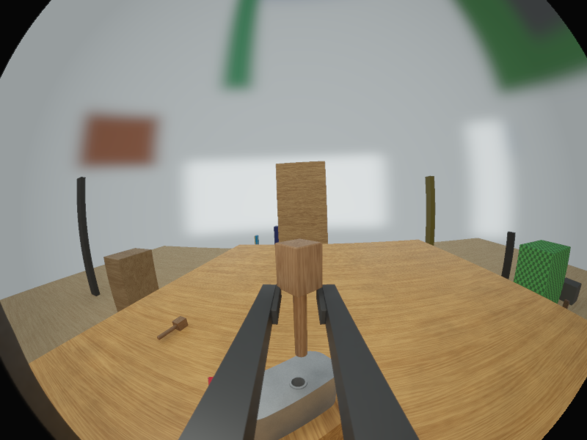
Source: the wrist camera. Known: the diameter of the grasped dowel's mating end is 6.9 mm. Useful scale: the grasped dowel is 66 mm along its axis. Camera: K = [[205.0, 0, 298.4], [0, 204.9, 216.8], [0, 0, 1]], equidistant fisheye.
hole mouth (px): (298, 381)
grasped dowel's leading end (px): (301, 354)
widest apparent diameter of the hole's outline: 14 px
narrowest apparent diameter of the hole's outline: 10 px
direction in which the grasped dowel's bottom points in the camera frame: [0.02, 1.00, 0.08]
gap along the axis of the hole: 18 mm
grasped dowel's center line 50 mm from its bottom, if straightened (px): (297, 275)
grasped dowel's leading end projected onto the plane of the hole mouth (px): (302, 374)
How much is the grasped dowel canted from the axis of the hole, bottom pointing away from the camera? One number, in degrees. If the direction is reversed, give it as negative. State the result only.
0
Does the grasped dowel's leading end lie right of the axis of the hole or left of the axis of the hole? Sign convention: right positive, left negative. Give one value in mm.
3
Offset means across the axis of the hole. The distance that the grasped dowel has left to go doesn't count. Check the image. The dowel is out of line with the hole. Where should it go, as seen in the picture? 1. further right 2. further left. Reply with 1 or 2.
2
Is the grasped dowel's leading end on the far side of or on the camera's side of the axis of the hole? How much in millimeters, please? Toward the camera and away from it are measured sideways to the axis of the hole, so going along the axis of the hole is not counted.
far side, 7 mm
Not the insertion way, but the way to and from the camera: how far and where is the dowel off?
7 mm too far from the camera
